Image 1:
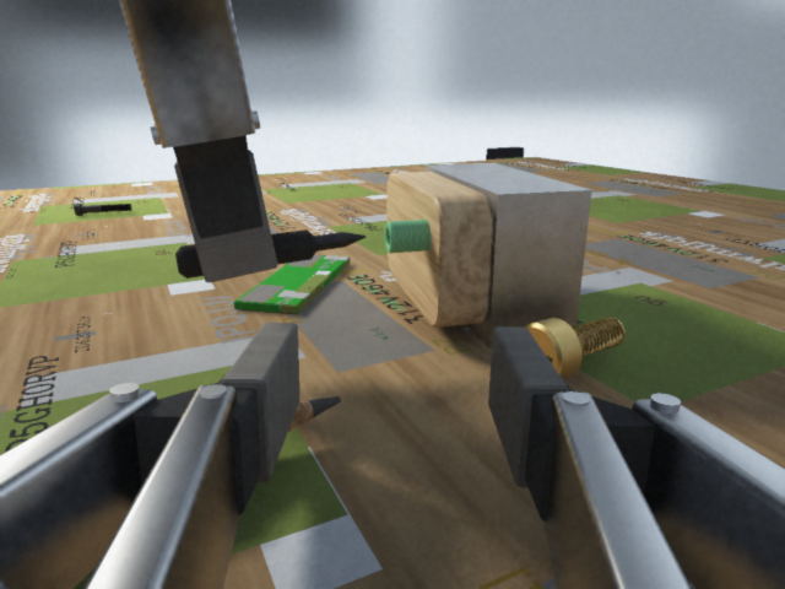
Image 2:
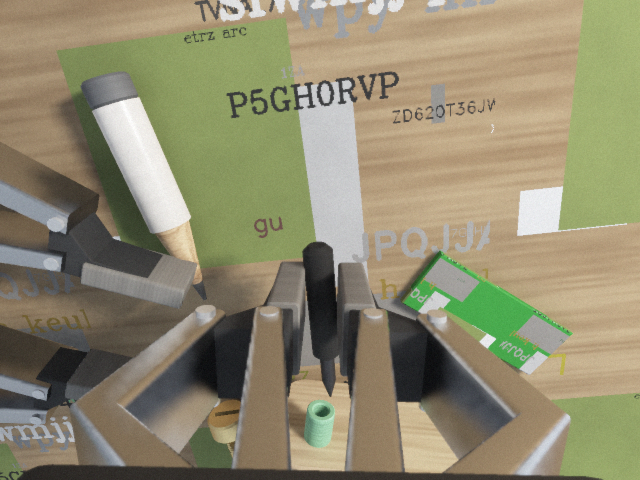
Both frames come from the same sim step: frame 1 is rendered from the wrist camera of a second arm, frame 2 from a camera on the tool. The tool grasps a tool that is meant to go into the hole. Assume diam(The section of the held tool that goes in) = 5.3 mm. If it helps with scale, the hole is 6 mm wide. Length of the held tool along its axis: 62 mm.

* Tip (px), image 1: [365, 236]
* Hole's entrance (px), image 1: [387, 237]
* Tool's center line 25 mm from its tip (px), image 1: [295, 246]
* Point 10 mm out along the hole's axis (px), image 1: [359, 239]
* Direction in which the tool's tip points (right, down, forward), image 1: [0.91, -0.17, 0.37]
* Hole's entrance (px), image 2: [321, 409]
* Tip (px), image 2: [330, 396]
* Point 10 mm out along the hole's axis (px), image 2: [324, 389]
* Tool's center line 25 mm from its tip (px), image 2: [325, 340]
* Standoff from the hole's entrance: 7.3 mm
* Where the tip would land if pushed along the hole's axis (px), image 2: [328, 410]
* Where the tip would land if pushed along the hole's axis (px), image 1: [385, 235]
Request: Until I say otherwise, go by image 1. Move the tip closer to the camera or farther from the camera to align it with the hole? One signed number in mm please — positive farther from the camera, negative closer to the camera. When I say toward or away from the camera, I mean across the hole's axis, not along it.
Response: -2.6
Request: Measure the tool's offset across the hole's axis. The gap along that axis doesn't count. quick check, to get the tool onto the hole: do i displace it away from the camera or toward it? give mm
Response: toward the camera, 2.6 mm
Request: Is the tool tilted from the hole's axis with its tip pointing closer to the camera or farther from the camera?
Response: Farther
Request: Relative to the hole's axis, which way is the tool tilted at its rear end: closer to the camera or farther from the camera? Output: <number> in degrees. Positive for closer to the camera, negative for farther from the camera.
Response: 10
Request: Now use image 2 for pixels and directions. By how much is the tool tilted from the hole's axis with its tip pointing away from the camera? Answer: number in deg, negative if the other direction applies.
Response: -1
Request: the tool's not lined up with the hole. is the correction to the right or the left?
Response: to the left
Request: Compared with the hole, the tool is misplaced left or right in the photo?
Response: Right
